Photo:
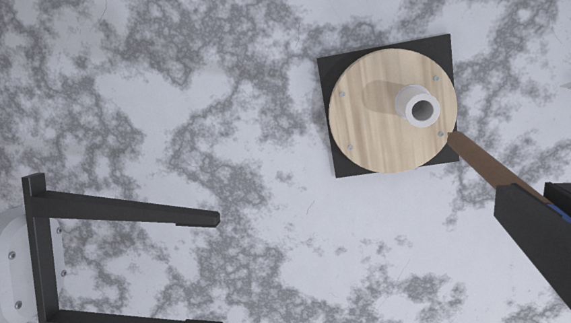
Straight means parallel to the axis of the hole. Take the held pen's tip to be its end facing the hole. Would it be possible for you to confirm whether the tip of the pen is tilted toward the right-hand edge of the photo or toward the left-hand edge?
It is tilted toward the left-hand edge.

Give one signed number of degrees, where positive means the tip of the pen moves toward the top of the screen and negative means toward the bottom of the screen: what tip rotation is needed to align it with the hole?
-2

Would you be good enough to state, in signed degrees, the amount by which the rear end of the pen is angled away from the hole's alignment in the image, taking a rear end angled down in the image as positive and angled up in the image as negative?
+2°
